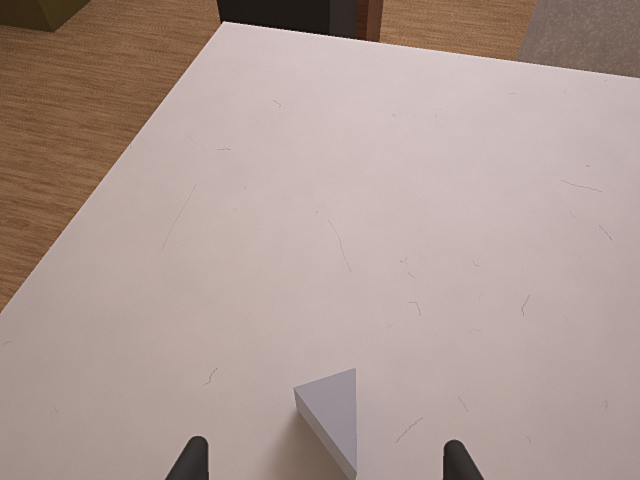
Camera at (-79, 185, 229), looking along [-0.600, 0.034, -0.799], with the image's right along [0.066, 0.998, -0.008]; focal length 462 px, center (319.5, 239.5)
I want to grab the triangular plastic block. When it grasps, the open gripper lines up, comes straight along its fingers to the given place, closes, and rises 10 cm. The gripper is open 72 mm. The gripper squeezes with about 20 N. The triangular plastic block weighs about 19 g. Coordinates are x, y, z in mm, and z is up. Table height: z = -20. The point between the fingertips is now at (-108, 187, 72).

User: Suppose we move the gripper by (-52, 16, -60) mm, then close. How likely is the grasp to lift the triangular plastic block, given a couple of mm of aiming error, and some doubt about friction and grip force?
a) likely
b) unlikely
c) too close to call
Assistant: c

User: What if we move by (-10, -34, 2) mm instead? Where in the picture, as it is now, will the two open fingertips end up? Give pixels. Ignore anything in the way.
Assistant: (103, 438) and (329, 441)

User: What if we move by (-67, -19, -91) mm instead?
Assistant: (217, 370) and (347, 372)

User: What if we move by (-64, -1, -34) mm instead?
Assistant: (234, 328) and (393, 330)

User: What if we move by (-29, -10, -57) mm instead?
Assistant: (216, 422) and (377, 424)

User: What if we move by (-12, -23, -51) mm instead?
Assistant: (179, 462) and (353, 465)

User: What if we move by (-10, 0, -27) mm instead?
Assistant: (225, 452) and (420, 455)
